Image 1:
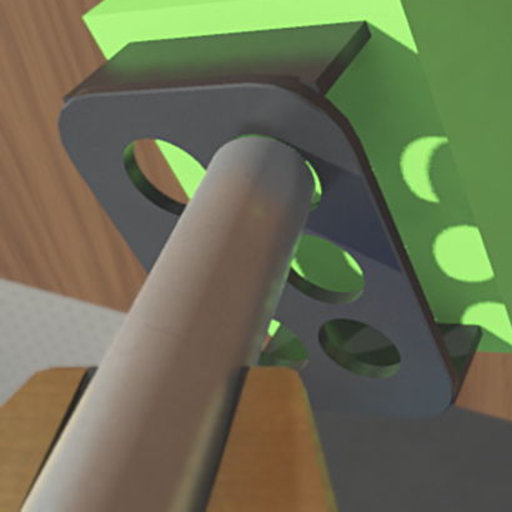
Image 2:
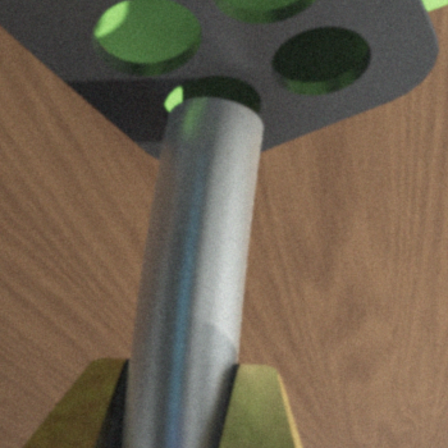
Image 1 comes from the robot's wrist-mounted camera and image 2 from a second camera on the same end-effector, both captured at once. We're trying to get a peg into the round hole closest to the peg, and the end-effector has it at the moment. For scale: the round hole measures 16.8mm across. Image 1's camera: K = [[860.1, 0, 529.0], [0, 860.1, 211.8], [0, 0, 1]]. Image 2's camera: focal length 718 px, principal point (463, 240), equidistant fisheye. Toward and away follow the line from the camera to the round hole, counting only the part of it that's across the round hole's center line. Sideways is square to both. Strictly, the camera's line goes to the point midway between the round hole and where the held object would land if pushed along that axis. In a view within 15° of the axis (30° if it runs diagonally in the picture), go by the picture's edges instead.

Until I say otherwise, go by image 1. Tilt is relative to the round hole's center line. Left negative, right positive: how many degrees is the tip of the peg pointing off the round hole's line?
-9°

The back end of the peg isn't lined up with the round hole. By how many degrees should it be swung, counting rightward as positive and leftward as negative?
-9°

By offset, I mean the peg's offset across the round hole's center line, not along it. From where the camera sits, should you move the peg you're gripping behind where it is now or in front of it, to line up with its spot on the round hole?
Behind

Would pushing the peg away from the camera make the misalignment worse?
No

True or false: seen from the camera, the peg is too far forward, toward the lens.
True

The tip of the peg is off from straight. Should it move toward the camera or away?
toward

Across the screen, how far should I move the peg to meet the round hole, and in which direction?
0.6 mm to the right

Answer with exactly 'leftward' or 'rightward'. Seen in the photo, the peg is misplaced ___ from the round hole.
leftward

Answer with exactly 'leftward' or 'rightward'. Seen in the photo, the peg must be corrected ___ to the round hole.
rightward
